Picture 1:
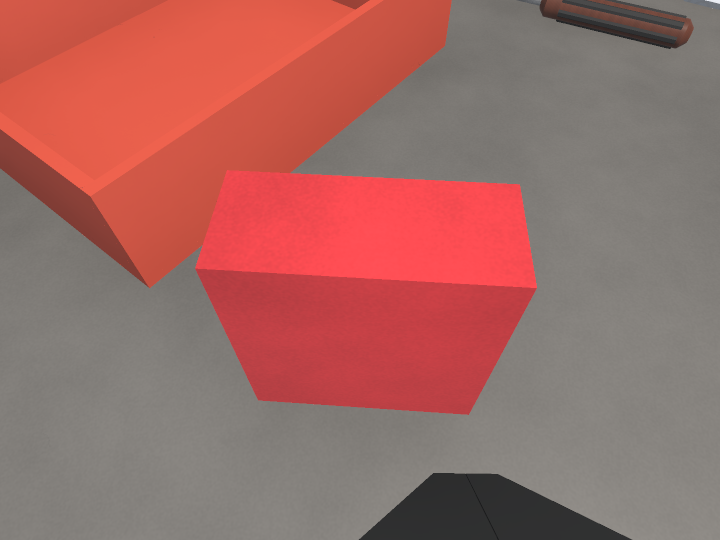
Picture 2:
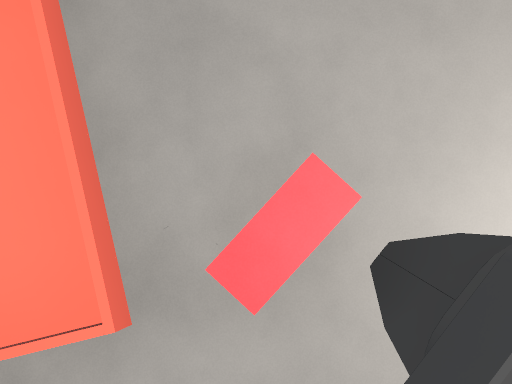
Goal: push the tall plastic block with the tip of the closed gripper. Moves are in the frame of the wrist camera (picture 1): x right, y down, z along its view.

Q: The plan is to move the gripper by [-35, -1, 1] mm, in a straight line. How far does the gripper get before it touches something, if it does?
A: All the way

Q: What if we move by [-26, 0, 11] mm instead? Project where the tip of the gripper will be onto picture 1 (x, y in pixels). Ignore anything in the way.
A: [338, 464]

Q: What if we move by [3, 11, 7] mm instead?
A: [471, 524]

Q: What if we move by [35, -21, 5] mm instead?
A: [625, 375]
